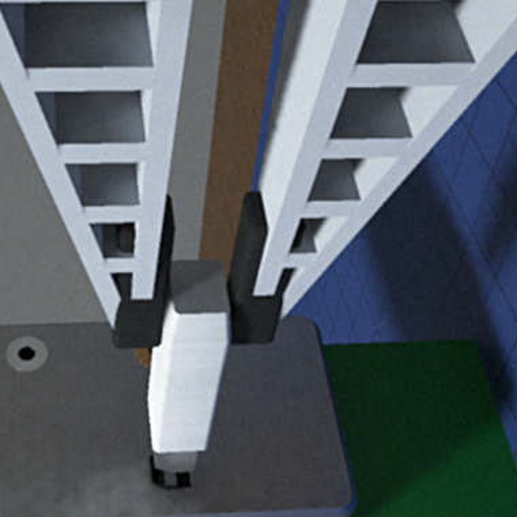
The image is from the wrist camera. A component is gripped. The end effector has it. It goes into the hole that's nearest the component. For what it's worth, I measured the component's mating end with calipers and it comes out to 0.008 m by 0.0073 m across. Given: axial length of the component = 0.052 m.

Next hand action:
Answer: It's lined up and straight, so guide it straight in.
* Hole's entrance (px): (169, 468)
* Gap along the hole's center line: 6 mm
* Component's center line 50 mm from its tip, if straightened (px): (198, 295)
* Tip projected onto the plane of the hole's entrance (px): (170, 469)
